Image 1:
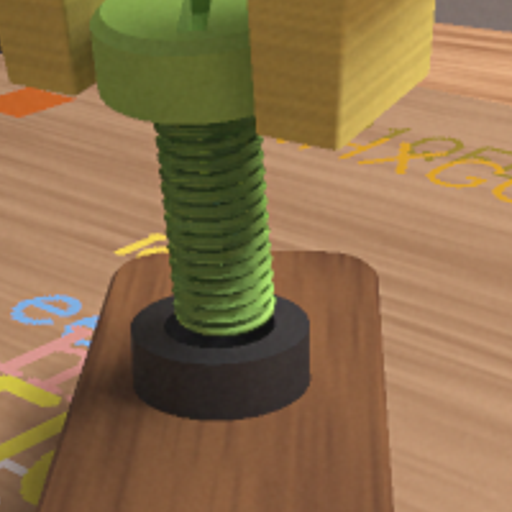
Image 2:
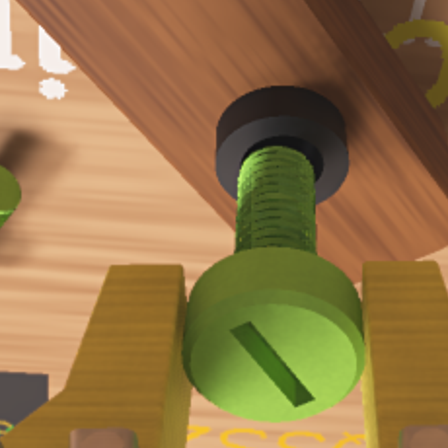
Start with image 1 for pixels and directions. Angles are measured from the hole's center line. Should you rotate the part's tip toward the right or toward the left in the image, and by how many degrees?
Toward the left, 2.9°
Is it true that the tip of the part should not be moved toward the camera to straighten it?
No
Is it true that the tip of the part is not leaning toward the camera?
Yes
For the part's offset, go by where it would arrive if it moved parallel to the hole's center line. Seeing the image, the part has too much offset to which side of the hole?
The right
